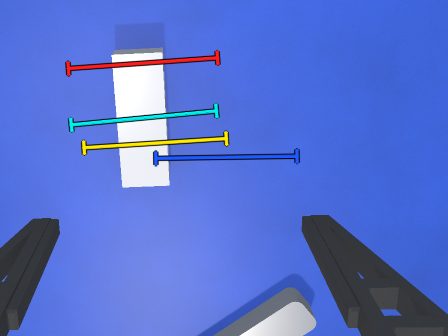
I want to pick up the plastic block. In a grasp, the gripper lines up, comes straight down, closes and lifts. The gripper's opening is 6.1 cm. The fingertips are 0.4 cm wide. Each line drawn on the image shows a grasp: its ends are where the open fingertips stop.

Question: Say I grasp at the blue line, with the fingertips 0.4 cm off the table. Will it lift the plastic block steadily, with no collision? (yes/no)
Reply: no
